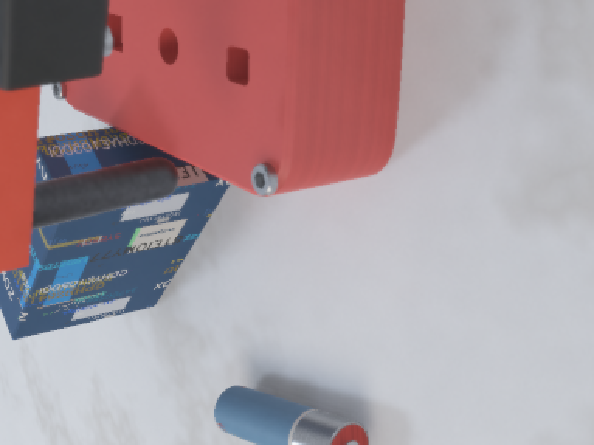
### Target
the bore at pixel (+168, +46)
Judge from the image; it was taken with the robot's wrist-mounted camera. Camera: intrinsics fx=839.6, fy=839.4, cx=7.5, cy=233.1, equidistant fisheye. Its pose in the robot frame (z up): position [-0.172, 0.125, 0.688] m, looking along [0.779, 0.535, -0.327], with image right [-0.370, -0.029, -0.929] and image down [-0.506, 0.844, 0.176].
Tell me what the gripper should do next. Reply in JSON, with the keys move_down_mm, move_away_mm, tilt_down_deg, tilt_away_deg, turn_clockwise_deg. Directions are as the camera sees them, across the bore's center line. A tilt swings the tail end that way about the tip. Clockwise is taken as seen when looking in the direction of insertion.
{"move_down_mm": -27.5, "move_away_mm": 21.9, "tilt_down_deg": -3, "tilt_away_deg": -2, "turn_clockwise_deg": 0}
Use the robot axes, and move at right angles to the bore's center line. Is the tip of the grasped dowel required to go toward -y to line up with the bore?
yes
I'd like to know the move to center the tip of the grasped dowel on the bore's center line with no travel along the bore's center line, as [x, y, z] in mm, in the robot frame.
[31.9, -14.6, 0.0]
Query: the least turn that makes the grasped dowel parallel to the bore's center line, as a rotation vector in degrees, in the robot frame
[3, 0, 0]
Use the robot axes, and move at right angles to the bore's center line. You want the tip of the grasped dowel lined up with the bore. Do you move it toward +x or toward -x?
+x
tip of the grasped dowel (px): [175, 174]
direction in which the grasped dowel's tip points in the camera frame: [0.93, -0.22, 0.29]
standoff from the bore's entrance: 16.0 mm
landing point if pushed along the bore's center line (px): [239, 163]
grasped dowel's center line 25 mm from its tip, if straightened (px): [63, 193]
